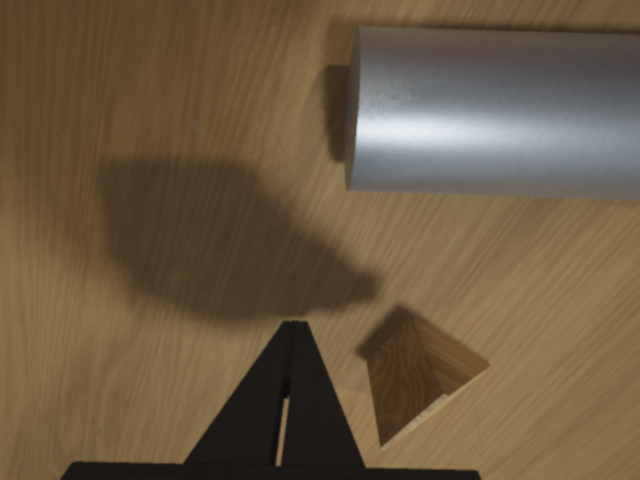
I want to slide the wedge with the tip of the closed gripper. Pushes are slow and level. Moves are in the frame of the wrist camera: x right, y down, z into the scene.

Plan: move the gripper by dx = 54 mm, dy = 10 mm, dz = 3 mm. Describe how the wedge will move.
It slides, and turns clockwise by about 45° (seen from above).

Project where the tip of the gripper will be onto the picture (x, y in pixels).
(431, 350)

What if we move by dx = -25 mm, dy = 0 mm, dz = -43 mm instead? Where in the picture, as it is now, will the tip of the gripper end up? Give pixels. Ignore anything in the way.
(184, 378)

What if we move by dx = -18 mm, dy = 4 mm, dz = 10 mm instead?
(254, 330)
